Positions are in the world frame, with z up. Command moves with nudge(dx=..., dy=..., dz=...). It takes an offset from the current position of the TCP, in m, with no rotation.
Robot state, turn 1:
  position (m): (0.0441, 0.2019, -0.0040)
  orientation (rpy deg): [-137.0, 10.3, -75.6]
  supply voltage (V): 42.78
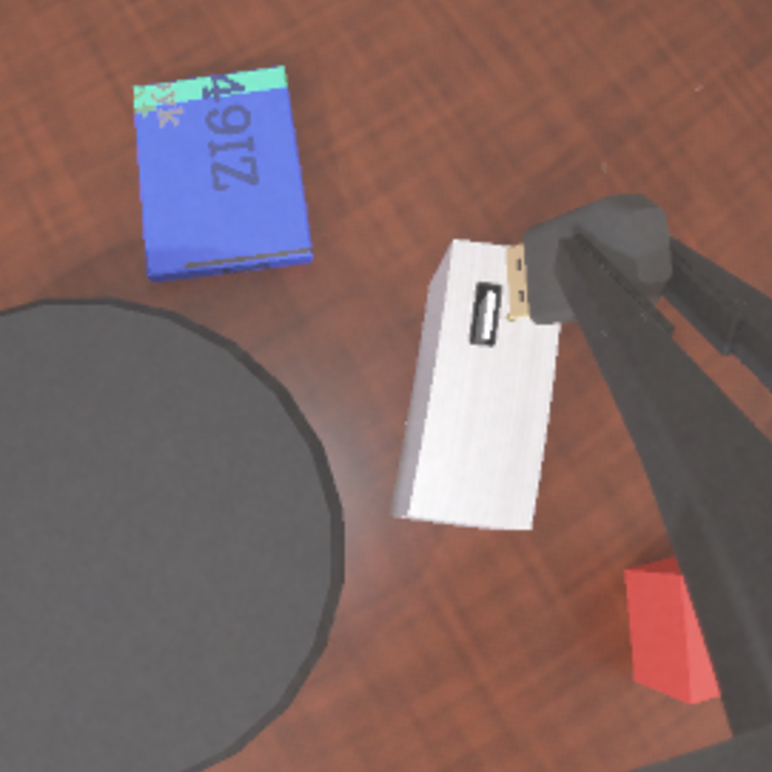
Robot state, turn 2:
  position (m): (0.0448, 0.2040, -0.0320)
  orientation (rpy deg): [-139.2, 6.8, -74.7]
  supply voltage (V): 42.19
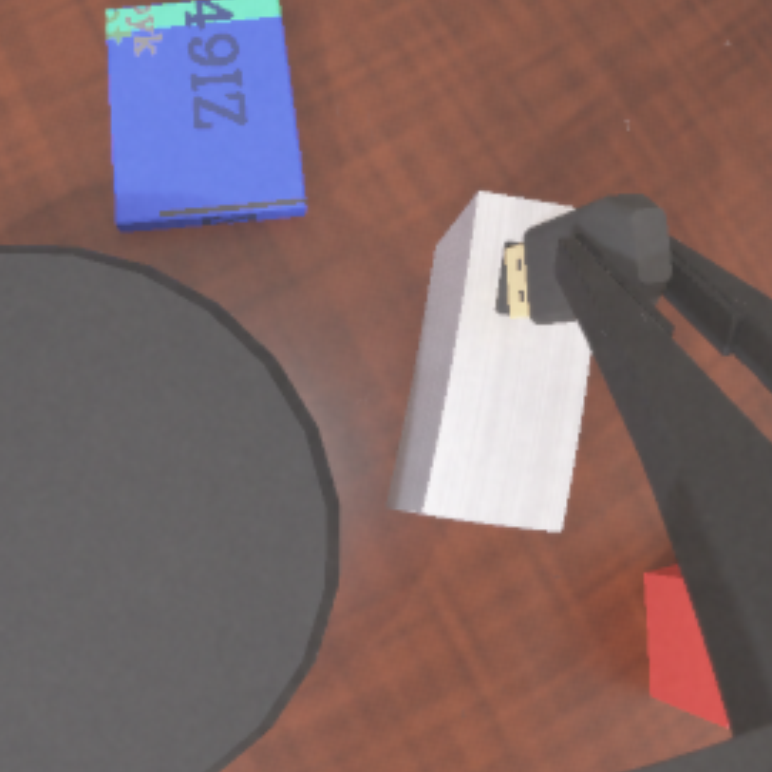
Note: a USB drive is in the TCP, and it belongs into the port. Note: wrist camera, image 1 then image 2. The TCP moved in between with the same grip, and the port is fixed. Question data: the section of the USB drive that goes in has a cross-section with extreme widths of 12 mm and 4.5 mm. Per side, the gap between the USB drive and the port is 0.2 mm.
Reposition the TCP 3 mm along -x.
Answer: nudge(dx=-0.0030, dy=0.0000, dz=0.0000)
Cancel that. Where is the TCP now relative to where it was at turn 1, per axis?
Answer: (0.0007, 0.0021, -0.0280)
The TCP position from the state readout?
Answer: (0.0448, 0.2040, -0.0320)
